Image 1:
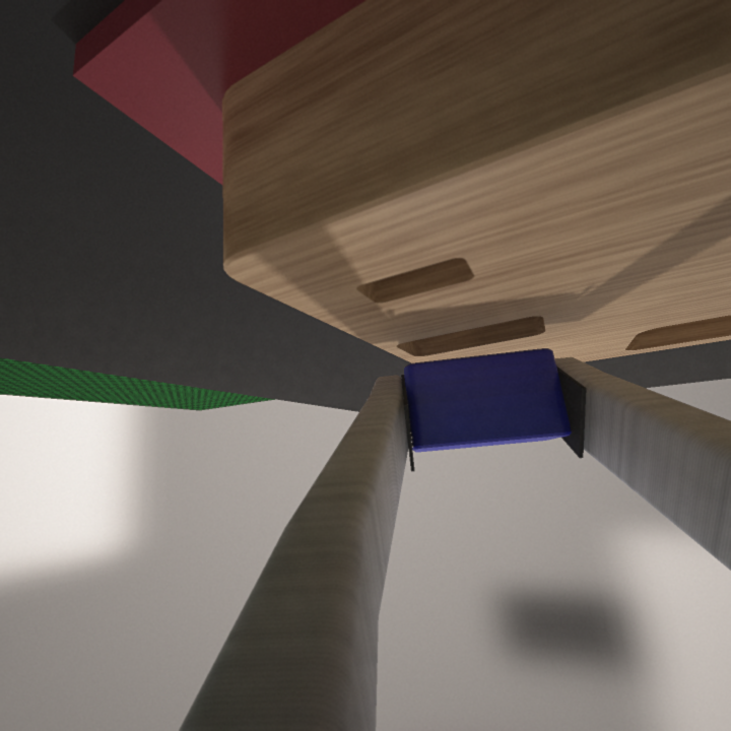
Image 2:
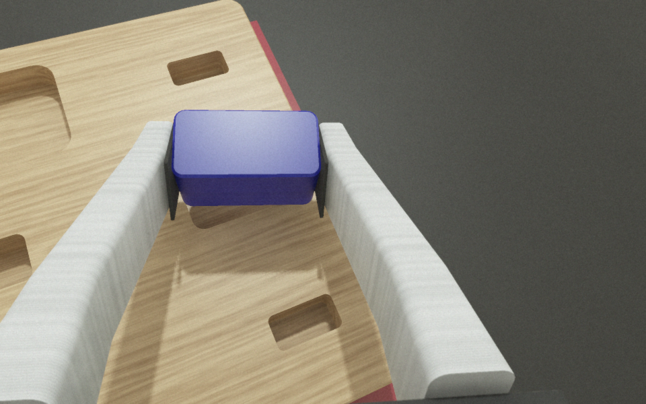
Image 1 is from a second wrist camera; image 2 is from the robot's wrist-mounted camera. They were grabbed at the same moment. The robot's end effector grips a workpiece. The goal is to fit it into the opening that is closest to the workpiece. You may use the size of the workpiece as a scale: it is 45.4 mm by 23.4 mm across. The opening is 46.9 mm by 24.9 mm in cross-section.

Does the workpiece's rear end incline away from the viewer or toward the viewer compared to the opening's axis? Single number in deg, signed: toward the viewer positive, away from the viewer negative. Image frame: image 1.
3.5
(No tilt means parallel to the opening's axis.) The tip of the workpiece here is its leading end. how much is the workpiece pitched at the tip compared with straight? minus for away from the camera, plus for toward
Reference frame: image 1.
-3.5°
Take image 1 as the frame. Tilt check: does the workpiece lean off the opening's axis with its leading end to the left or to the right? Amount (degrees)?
left, 1.0°
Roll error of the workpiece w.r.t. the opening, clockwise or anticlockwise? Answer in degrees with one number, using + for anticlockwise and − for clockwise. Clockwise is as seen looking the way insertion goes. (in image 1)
-20.0
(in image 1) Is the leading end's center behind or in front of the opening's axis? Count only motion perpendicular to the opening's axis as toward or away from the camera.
in front
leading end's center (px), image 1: (472, 365)
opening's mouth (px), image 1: (469, 339)
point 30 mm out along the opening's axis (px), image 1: (482, 428)
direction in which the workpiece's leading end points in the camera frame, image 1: [-0.08, -0.96, 0.27]
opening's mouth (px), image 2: (246, 182)
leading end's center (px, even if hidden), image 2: (248, 175)
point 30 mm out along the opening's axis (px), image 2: (245, 140)
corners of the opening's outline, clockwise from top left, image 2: (174, 173), (291, 137), (316, 190), (196, 232)
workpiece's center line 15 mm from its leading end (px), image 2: (247, 157)
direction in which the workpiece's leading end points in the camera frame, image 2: [-0.12, 0.35, 0.93]
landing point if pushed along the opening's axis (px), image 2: (248, 187)
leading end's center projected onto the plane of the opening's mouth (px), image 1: (468, 337)
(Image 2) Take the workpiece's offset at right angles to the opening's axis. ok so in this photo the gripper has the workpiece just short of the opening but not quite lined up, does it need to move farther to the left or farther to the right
farther to the left
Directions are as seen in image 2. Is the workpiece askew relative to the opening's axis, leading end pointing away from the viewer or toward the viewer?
away
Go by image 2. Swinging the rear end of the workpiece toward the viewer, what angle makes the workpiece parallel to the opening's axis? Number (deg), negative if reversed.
-3.6
